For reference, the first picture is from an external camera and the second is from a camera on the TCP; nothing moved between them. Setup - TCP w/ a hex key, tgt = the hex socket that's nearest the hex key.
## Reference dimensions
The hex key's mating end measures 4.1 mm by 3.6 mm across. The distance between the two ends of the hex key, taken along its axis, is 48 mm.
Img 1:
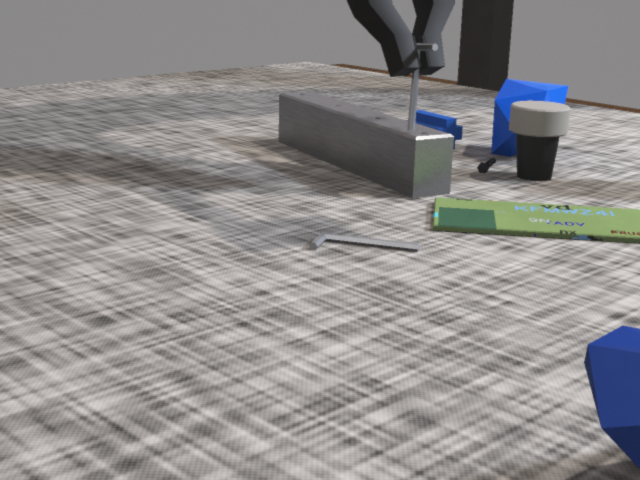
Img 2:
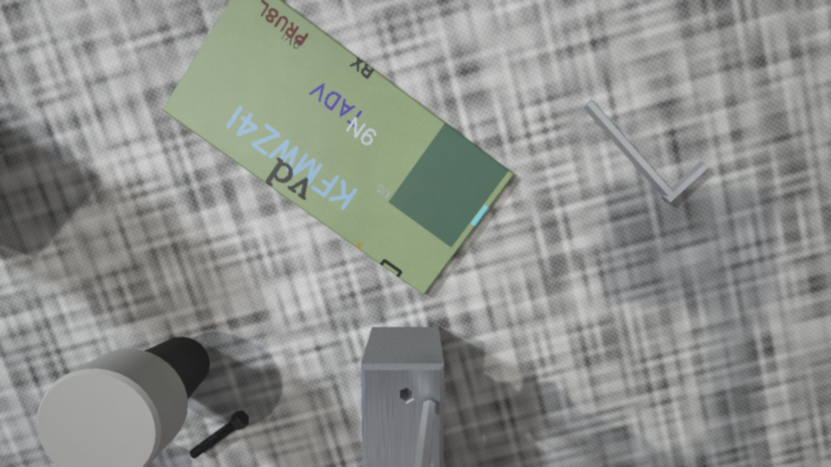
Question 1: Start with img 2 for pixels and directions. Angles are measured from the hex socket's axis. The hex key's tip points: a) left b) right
b

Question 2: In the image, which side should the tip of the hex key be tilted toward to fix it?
Left

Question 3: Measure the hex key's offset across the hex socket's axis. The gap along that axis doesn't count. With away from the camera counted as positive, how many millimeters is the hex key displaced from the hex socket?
2.5 mm

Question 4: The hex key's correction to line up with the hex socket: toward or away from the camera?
Toward

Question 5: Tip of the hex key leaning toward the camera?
Yes

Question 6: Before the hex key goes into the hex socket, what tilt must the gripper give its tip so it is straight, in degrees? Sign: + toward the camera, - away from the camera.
-6°

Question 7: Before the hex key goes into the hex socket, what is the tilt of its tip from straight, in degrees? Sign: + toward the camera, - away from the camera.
+6°

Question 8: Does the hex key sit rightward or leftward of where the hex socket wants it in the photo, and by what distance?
Rightward, 7.0 mm
